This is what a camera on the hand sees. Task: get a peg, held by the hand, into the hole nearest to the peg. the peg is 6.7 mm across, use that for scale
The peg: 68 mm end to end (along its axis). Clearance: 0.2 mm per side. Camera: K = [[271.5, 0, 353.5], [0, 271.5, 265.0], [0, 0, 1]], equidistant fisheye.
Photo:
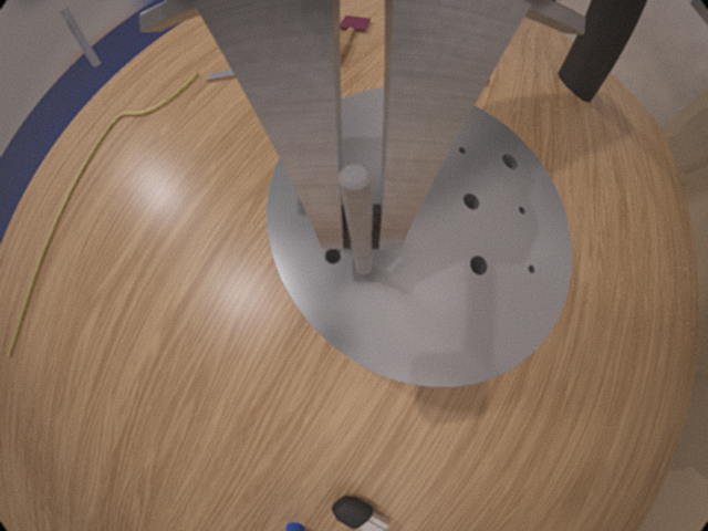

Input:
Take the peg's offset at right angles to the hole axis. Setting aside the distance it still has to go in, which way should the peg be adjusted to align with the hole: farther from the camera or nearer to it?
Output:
Farther
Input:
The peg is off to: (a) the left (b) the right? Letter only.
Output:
b
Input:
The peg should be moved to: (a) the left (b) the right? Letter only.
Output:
a
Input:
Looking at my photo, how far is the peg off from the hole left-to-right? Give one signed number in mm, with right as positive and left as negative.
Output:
+14.2 mm
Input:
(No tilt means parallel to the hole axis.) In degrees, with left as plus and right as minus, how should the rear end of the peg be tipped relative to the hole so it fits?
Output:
-8°
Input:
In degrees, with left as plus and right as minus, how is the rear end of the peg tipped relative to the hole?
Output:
+8°
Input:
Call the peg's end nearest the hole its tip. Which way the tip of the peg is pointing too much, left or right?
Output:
It points too much to the right.
